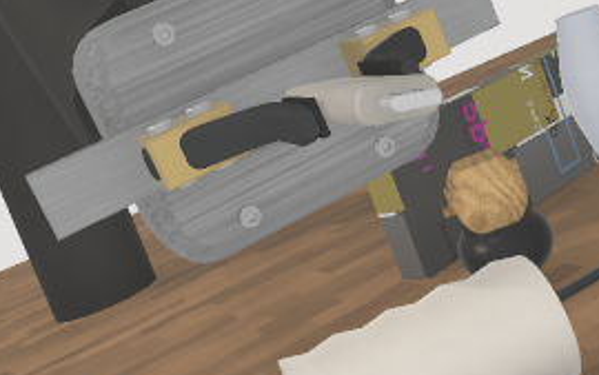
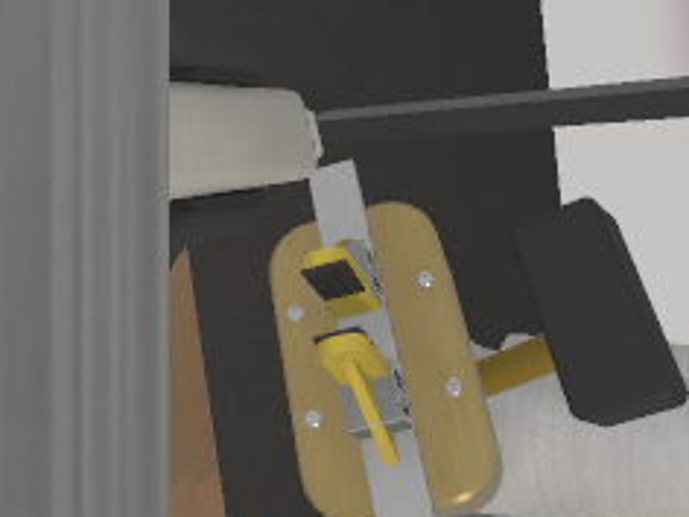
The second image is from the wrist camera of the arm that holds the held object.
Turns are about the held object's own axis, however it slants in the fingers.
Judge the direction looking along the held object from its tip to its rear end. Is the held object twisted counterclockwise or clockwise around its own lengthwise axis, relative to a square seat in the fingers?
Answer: clockwise

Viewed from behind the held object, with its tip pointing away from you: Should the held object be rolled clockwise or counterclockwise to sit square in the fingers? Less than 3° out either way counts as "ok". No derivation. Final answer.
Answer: clockwise

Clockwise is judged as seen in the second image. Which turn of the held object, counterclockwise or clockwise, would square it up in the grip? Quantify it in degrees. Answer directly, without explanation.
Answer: 15° clockwise
